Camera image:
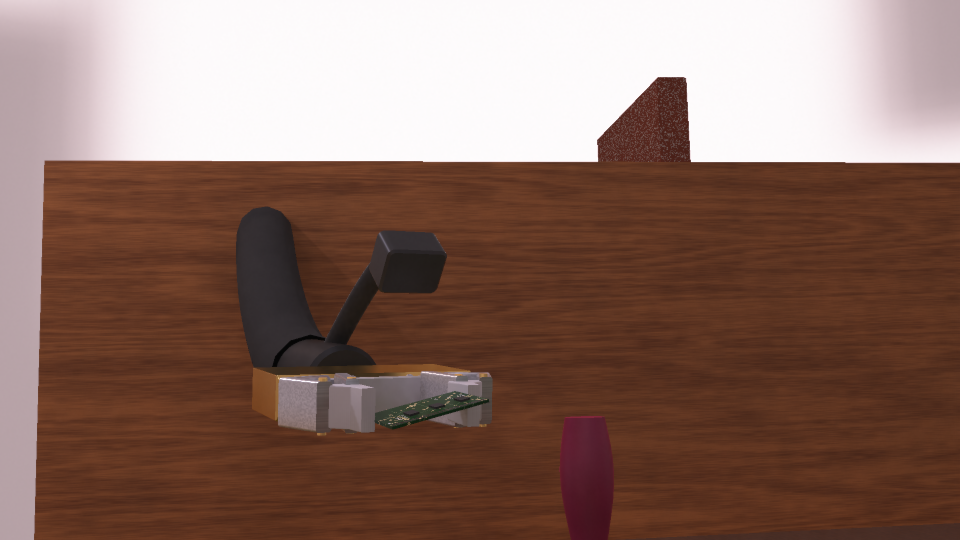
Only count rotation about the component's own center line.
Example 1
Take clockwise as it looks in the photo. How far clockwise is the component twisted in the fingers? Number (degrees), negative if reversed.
-12

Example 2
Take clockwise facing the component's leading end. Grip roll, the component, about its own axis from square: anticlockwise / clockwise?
anticlockwise

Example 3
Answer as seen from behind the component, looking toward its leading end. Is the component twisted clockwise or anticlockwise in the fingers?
clockwise

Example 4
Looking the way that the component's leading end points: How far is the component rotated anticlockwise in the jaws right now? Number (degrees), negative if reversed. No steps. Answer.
-12
